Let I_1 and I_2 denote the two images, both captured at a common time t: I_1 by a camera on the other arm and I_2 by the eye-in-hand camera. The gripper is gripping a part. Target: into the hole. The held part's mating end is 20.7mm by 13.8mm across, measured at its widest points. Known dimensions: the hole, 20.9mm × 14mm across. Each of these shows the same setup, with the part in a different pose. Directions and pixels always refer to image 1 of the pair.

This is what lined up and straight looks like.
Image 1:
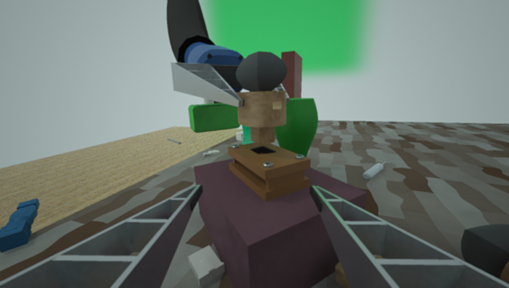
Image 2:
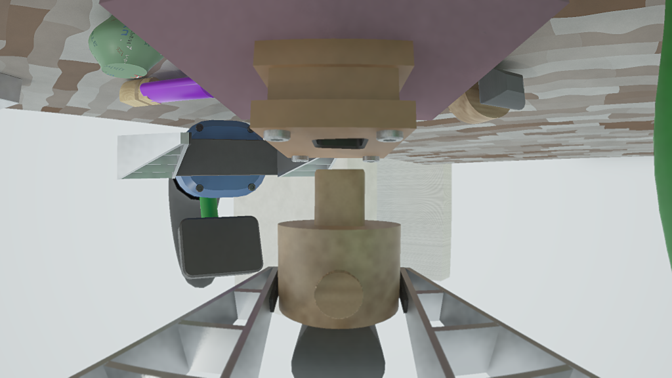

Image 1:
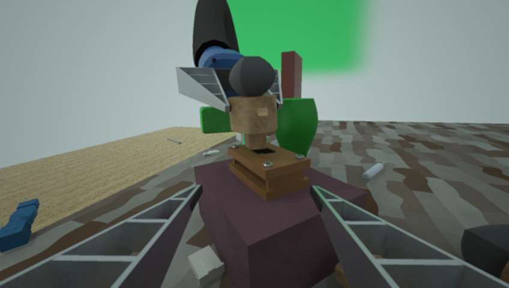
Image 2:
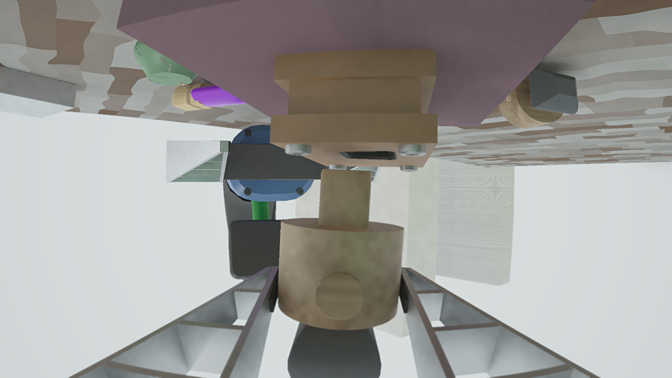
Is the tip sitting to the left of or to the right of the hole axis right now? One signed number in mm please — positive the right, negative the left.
-5.8
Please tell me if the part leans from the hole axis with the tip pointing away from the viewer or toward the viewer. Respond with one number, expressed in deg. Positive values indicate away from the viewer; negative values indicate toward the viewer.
1
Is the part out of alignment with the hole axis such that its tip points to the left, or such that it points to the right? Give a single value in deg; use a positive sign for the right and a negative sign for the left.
2
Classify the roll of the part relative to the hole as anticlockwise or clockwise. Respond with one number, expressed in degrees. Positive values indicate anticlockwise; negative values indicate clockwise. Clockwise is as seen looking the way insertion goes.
-10
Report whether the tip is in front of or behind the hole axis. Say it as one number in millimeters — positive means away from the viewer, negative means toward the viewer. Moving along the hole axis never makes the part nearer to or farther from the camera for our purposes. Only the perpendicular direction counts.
-3.5
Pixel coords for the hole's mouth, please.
(262, 150)
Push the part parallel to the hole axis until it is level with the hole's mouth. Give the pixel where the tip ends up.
(255, 151)
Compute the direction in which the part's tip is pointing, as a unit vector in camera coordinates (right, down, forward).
[0.07, 0.96, 0.28]
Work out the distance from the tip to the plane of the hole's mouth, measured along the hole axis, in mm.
4.8

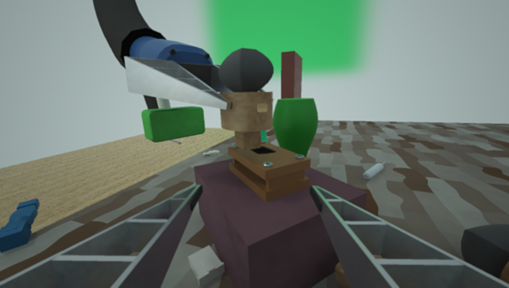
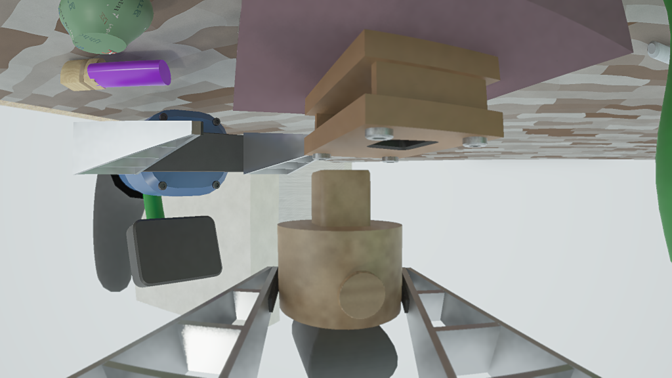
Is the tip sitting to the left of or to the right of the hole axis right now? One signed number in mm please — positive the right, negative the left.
-12.0
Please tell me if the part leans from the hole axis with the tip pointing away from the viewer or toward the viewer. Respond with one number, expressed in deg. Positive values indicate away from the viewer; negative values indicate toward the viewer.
0
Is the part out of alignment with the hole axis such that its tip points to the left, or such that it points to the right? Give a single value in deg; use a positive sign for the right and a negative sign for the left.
-1
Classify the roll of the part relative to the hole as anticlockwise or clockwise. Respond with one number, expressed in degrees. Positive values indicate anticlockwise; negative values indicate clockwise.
2
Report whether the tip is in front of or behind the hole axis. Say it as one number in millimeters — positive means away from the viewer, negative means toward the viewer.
-13.4
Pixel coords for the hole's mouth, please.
(262, 150)
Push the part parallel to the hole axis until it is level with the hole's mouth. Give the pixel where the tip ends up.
(247, 155)
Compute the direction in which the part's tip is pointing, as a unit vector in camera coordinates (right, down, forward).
[0.02, 0.97, 0.26]
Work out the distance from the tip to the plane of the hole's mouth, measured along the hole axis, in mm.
8.0

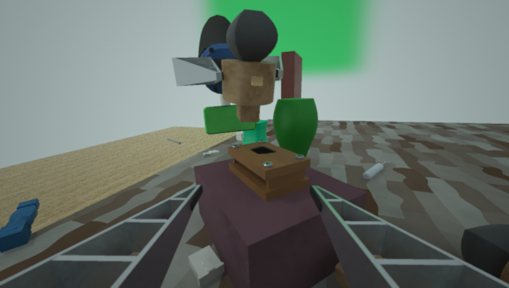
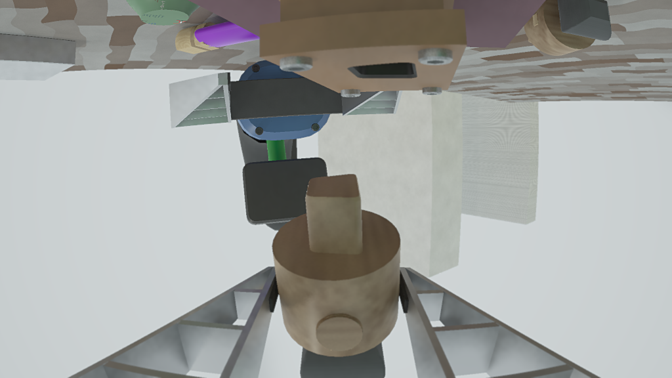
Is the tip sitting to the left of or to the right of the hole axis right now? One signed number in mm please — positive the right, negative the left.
-11.0
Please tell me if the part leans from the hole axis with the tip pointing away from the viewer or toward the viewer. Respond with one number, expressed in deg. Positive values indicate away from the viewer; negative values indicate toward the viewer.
10
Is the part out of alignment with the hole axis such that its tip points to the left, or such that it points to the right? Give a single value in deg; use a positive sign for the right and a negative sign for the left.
-5
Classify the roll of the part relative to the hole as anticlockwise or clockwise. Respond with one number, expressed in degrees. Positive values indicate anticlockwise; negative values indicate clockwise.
-14
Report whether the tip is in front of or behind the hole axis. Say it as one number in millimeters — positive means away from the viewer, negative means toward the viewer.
-10.2
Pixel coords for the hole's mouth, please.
(262, 150)
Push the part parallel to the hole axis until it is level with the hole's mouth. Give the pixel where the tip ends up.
(248, 154)
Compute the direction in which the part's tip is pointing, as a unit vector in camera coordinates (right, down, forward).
[-0.05, 0.90, 0.43]
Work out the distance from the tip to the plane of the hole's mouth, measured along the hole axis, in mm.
28.6
